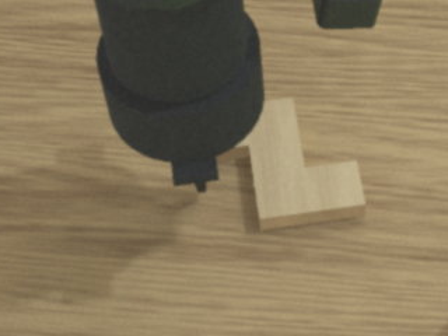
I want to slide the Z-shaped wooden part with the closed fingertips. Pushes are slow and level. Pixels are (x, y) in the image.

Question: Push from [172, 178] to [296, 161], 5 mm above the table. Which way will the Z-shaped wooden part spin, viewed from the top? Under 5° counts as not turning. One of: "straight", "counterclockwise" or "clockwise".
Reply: straight
